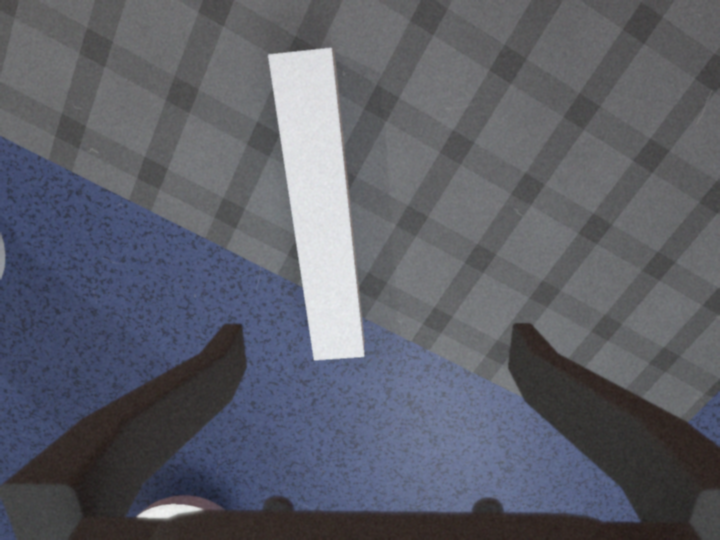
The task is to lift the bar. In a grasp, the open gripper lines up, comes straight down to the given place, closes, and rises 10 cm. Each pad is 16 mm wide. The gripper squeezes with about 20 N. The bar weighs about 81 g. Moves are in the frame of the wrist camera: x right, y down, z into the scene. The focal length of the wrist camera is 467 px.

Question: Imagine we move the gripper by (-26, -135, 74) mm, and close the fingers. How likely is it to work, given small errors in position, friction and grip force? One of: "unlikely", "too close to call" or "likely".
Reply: unlikely
